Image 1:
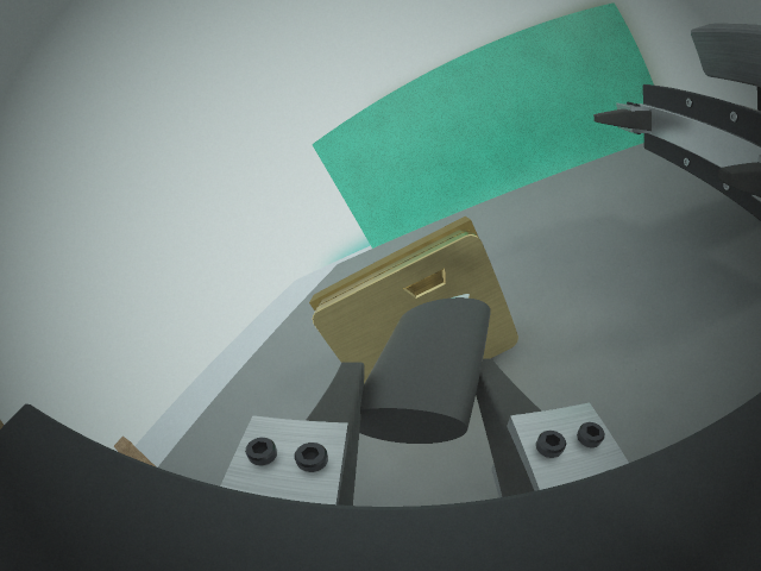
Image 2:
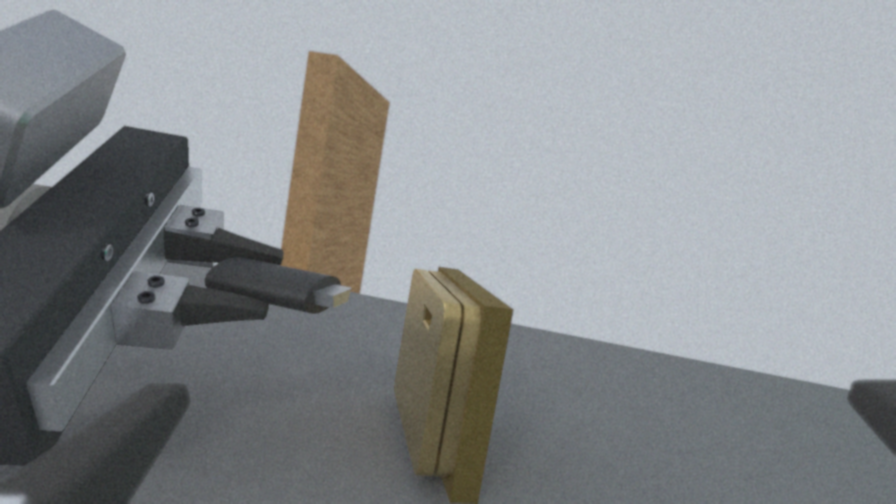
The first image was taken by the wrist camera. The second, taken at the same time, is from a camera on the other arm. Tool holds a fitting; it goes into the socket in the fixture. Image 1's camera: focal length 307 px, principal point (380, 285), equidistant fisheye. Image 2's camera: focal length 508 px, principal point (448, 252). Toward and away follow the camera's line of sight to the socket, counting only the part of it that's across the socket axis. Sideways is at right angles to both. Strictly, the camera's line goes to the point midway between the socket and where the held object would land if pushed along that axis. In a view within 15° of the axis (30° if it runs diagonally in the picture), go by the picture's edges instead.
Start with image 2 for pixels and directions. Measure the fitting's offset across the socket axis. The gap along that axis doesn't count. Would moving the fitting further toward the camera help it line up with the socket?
No
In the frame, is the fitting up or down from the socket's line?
It's up from the line in the frame.
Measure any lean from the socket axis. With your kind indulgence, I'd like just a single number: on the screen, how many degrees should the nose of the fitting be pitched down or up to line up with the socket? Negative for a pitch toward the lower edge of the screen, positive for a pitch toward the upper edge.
+5°
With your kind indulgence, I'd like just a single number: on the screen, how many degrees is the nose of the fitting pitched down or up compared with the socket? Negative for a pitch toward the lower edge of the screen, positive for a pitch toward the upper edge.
-5°
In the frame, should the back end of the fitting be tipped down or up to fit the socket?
down
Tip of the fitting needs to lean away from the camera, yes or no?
Yes
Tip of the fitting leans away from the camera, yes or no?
No
